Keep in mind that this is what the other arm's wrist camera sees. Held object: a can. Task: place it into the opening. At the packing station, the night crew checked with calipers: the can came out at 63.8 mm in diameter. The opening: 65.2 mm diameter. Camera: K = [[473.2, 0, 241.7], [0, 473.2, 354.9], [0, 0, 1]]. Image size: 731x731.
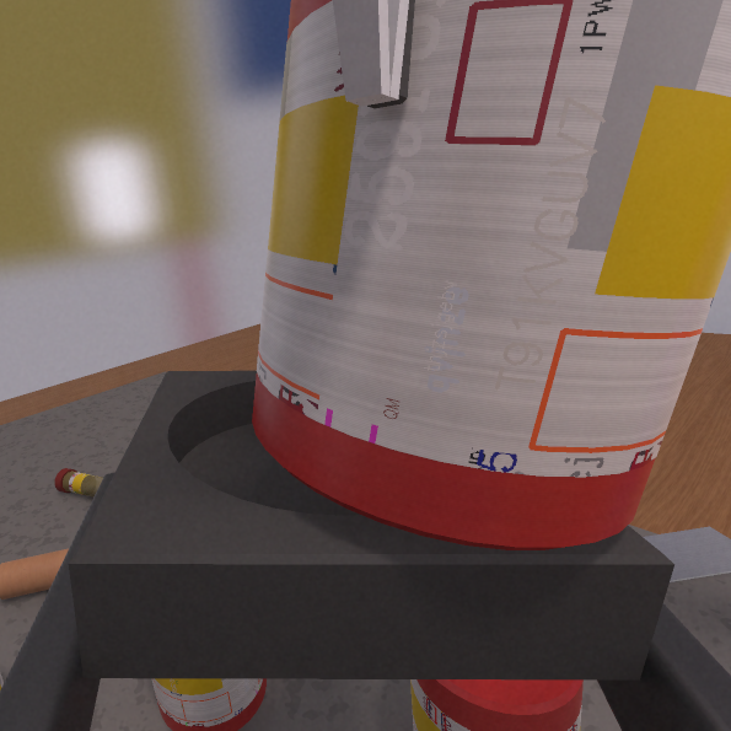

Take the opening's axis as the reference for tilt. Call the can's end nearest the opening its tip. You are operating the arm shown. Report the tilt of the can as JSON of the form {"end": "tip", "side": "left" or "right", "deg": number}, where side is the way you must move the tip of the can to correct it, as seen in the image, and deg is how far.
{"end": "tip", "side": "right", "deg": 5}
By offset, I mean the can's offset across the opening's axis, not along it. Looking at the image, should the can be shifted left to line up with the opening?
Yes
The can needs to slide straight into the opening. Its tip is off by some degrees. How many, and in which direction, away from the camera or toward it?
2 degrees, toward the camera.
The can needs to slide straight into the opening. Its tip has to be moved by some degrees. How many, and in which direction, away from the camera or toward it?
2 degrees, away from the camera.
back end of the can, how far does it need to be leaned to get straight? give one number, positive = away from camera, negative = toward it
-2°
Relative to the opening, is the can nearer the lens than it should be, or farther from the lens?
Nearer
